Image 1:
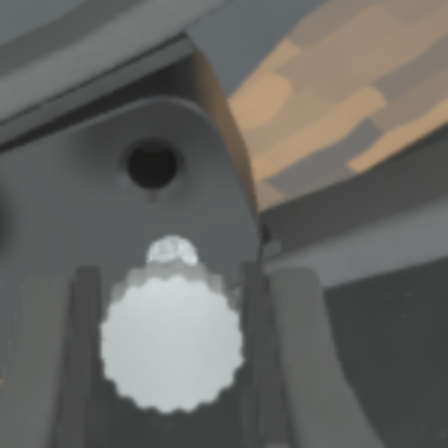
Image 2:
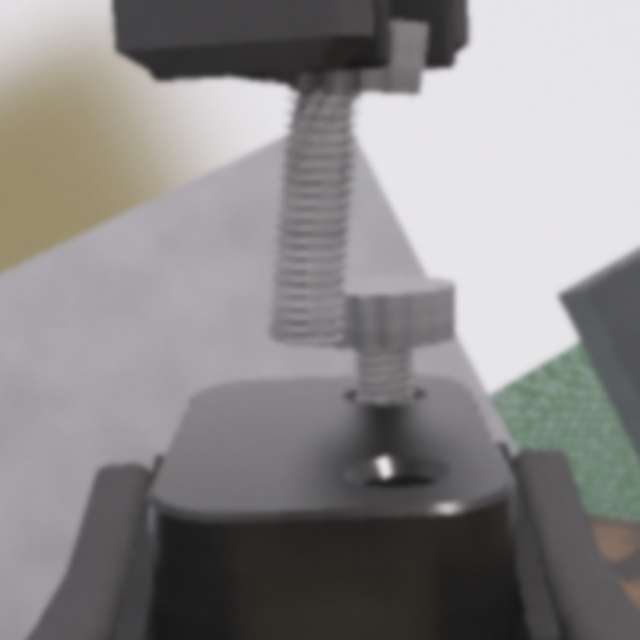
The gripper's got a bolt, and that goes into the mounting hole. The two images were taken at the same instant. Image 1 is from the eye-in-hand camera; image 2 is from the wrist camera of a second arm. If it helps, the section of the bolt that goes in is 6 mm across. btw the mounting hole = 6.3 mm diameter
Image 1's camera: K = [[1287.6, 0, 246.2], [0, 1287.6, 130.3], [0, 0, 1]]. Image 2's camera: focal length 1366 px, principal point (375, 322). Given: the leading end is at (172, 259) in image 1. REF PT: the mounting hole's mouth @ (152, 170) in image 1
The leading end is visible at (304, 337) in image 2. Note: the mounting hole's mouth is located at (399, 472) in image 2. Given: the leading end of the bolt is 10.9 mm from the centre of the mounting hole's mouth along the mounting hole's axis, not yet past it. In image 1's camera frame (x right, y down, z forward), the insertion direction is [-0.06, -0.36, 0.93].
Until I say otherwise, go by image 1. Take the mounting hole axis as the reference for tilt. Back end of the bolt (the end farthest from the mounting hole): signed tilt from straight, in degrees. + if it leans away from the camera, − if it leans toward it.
-7°
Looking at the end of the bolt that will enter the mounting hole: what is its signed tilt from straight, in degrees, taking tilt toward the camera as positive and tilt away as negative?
-7°
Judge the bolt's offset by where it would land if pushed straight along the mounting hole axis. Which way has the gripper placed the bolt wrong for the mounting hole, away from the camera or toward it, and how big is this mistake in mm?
Away from the camera, 7 mm.
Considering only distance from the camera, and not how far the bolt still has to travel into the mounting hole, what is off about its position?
It is too far from the camera
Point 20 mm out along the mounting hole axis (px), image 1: (150, 242)
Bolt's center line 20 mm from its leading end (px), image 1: (171, 327)
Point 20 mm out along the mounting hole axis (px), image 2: (393, 218)
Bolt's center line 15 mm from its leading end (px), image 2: (320, 143)
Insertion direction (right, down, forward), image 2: [0.03, 0.99, 0.17]
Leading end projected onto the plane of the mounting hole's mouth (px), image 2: (309, 474)
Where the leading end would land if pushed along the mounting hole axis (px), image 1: (171, 220)
